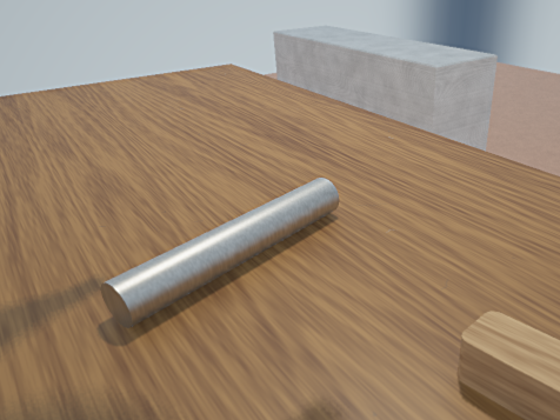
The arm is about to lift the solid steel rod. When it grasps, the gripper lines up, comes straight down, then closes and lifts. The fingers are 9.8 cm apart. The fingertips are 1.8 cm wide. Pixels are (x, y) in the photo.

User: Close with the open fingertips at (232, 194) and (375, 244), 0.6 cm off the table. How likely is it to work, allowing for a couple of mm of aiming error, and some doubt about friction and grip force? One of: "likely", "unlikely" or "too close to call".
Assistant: likely
